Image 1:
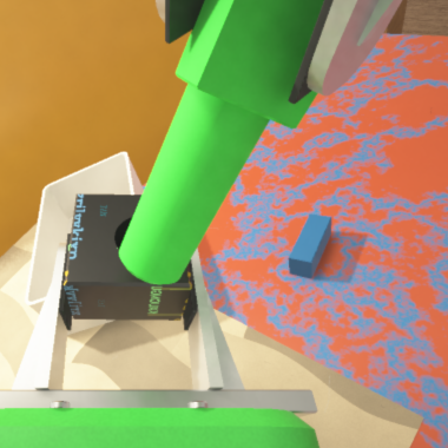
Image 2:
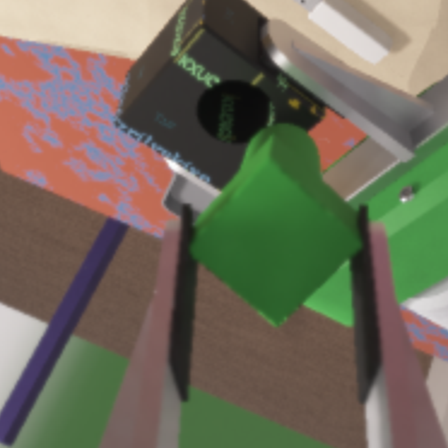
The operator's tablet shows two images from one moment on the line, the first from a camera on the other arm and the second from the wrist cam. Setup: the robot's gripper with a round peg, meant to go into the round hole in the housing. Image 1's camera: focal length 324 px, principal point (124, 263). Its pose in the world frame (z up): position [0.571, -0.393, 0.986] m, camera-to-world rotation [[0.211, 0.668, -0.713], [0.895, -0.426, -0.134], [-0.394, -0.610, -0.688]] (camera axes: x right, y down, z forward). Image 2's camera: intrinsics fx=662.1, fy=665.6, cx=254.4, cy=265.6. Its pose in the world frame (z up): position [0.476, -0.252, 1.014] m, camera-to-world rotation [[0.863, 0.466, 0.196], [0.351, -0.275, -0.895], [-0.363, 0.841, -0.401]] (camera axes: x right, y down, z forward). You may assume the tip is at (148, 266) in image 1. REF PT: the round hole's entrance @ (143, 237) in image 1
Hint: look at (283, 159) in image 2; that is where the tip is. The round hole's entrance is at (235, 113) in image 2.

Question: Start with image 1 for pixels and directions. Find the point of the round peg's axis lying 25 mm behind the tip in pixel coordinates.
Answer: (184, 193)
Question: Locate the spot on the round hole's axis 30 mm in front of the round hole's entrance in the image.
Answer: (149, 166)
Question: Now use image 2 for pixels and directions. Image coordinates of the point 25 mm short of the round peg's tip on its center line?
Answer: (280, 183)
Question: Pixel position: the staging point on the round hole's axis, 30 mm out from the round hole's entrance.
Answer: (228, 192)
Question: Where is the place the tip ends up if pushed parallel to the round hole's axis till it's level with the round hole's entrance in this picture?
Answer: (283, 145)
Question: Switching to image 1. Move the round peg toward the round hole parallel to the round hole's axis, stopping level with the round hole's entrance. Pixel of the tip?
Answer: (146, 277)
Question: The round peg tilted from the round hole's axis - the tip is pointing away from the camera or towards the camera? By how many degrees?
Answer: 22 degrees towards
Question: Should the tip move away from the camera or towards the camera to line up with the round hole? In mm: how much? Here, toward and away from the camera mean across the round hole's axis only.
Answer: 16.4 mm away
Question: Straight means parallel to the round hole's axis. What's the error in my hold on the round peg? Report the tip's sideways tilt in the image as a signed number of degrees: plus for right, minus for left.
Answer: -17°
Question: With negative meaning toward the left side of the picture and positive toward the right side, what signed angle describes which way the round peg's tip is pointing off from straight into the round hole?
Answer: -17°
